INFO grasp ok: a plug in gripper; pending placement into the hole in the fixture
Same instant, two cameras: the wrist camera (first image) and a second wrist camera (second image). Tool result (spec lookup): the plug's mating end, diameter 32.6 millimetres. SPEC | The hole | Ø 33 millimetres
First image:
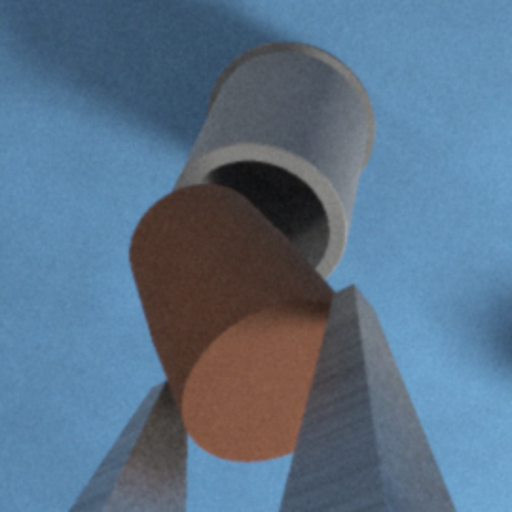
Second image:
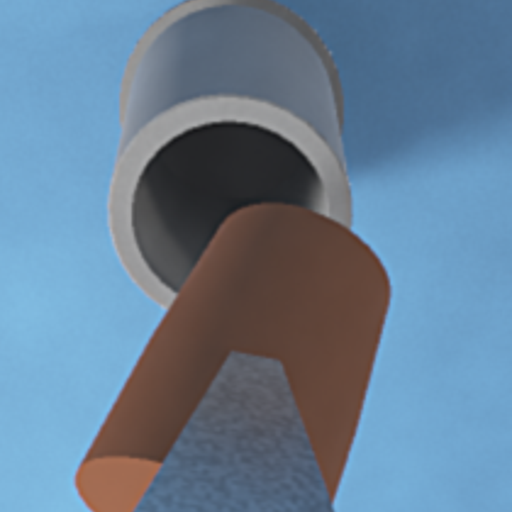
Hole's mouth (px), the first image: (257,227)
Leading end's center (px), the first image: (196,247)
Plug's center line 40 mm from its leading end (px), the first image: (268,367)
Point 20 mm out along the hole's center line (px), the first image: (239,280)
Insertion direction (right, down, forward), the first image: [0.16, -0.71, 0.69]
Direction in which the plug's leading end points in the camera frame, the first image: [-0.38, -0.65, 0.66]
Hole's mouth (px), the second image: (230,221)
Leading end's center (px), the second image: (302,273)
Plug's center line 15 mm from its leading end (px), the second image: (268,351)
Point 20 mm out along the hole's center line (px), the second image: (230,280)
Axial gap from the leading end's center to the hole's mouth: 19.6 mm
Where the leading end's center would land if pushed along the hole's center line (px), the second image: (297,215)
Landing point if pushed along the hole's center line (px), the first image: (217,196)
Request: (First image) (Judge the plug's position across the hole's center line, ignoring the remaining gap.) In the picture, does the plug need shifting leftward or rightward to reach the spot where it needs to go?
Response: It needs shifting rightward.
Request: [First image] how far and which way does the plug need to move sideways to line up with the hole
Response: 10.5 mm right
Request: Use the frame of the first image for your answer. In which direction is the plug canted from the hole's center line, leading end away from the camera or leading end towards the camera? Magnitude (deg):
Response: Away, 13 degrees
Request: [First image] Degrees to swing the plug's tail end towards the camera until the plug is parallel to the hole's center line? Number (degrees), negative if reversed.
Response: -13
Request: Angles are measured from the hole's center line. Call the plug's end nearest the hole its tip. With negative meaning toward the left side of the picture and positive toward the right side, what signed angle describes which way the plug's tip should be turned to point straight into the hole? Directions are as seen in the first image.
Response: +29°
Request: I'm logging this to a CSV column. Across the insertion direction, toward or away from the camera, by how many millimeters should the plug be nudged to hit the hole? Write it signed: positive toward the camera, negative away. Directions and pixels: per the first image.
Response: -3.7
